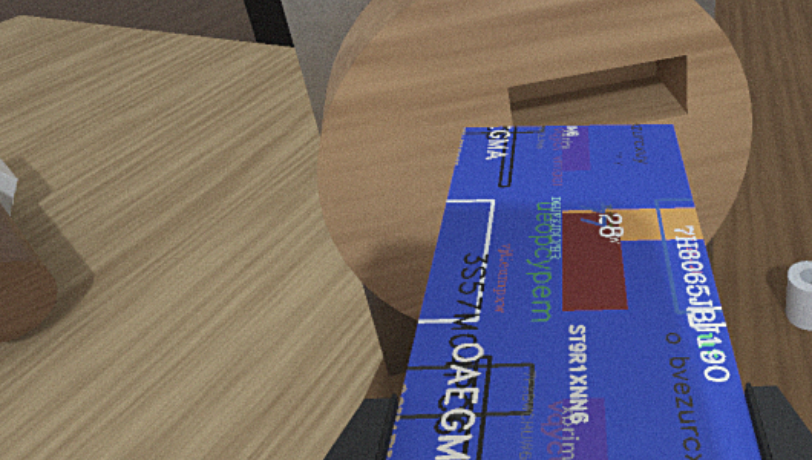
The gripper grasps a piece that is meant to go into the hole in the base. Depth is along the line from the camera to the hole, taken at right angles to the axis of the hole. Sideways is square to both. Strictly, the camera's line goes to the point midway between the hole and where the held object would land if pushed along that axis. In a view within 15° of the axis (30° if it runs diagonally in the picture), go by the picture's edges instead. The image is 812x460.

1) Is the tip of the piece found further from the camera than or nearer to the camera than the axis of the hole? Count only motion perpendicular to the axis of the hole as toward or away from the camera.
nearer

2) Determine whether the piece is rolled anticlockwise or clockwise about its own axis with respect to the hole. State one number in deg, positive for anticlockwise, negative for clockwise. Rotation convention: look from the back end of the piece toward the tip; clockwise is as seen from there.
-4.2

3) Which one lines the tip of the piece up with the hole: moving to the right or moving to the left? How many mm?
right, 12.4 mm

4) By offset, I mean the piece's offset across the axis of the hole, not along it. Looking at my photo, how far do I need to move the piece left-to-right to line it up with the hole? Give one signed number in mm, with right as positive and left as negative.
+12.4 mm

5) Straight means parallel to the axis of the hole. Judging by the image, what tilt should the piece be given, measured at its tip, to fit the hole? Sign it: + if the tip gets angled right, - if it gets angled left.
-12.2°

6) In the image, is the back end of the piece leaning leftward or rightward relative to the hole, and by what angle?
Leftward, 12.2°

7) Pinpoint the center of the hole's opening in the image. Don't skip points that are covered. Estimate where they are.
(601, 101)

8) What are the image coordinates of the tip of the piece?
(569, 153)

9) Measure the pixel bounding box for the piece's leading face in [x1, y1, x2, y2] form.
[463, 123, 672, 183]

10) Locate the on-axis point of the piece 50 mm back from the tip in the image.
(572, 331)

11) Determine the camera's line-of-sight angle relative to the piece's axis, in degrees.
32.6°

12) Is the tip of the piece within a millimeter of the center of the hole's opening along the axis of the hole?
no

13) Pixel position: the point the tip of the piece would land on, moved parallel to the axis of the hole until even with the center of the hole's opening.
(540, 90)

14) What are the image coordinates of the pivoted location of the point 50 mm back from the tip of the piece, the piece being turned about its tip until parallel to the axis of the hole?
(644, 318)

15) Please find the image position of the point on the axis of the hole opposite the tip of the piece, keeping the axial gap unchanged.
(639, 164)
